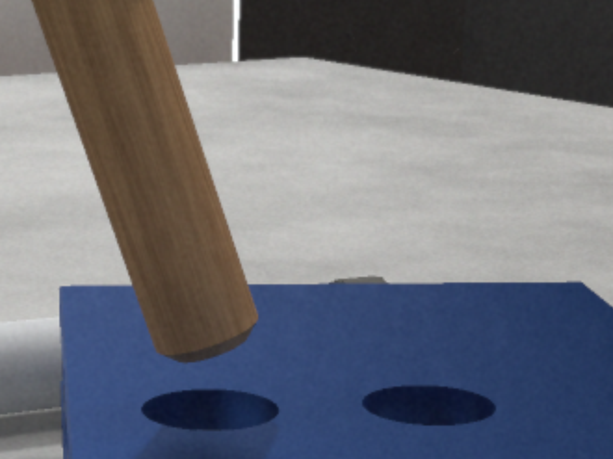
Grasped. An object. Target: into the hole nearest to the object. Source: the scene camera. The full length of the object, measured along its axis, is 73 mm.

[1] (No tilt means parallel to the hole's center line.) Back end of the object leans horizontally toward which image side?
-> Left
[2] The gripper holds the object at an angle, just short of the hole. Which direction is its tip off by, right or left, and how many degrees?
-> Right, 19 degrees
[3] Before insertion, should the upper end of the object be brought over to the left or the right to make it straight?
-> right
